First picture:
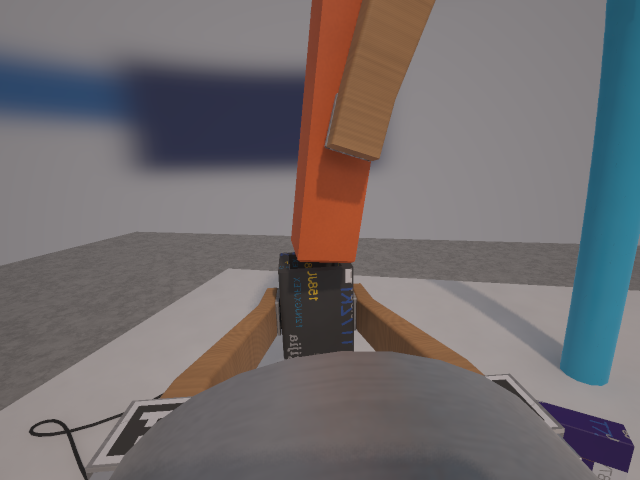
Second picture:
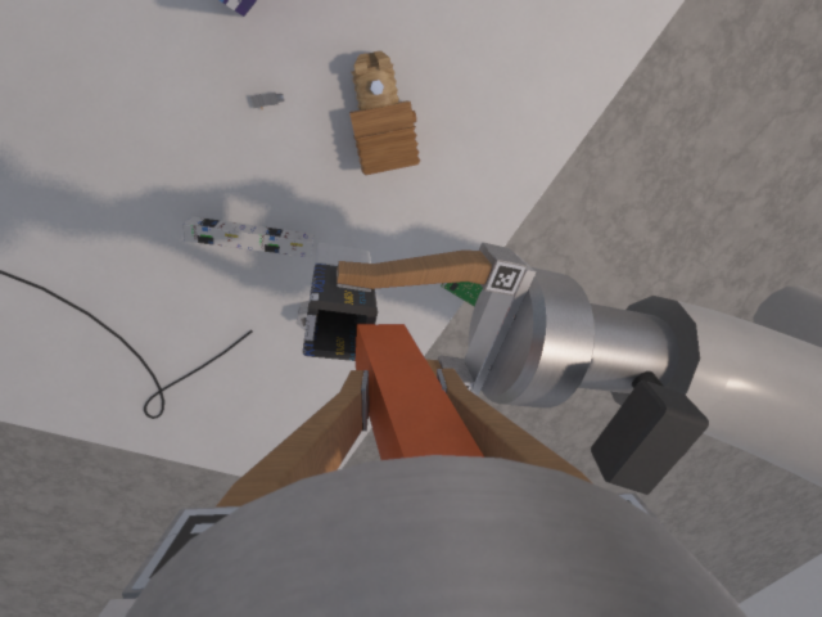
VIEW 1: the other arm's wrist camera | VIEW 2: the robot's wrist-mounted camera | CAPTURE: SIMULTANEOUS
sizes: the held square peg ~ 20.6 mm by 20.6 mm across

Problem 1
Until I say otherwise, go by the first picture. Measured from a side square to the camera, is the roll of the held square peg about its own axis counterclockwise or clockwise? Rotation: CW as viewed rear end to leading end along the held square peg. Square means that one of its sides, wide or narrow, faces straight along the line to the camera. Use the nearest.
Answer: Counterclockwise

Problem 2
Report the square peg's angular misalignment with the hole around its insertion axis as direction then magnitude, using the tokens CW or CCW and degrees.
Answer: CCW 6

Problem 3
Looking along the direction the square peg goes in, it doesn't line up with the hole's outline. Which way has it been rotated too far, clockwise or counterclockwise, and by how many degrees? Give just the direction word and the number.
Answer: counterclockwise 6

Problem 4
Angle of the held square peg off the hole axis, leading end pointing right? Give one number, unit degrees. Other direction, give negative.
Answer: -8

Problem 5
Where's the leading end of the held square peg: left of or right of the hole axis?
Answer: Right

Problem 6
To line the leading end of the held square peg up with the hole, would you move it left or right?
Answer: Left

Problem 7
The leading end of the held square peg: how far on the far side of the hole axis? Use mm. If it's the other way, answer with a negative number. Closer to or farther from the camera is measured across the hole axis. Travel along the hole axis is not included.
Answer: -17

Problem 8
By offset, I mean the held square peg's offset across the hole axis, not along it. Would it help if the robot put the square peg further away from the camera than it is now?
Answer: Yes

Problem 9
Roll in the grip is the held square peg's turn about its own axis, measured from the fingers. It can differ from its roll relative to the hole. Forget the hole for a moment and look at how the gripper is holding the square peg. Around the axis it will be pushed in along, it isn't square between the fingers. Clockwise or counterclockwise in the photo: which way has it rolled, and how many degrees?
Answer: clockwise, 6 degrees

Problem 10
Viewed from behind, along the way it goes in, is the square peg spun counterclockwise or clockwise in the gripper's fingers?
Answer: clockwise

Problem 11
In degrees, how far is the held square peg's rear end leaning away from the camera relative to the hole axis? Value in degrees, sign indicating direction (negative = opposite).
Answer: -5
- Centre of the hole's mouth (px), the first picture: [313, 259]
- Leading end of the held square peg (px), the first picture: [320, 252]
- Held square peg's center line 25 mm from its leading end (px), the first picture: [328, 187]
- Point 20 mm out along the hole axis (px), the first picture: [311, 214]
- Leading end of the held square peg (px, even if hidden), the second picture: [378, 344]
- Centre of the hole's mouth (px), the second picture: [339, 332]
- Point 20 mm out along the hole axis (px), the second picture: [339, 360]
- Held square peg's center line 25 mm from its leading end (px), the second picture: [391, 374]
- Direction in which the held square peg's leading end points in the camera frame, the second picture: [-0.27, -0.40, 0.88]
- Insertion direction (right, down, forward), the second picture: [-0.15, -0.51, 0.85]
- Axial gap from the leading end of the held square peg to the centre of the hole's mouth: 8 mm
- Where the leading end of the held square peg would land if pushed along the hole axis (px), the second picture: [377, 334]
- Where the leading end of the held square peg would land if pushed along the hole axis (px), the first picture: [321, 272]

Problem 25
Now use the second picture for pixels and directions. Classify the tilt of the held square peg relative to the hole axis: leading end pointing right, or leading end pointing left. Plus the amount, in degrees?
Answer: Left, 7°

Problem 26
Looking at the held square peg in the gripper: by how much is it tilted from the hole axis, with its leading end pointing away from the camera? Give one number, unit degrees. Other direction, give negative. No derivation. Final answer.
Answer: 6

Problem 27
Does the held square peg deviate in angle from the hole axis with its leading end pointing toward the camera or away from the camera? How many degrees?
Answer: Away, 6°
